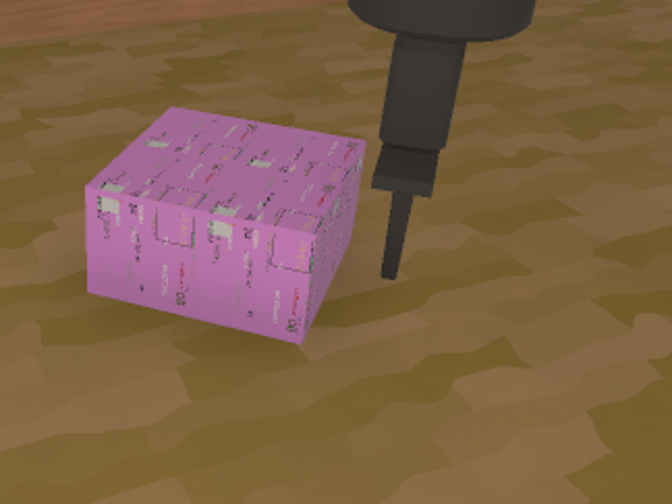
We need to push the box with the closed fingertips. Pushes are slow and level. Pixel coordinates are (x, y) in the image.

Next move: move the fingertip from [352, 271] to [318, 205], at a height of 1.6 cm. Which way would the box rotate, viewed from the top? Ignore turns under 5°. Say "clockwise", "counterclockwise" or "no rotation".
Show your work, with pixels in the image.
In the image, it goes mostly up.
The center of mass is at [230, 214]. Projected to the push's height, it's at [228, 236].
The push's line passes right of the center of mass.
Pushing up, right of the center of mass, turns it counterclockwise.
Answer: counterclockwise
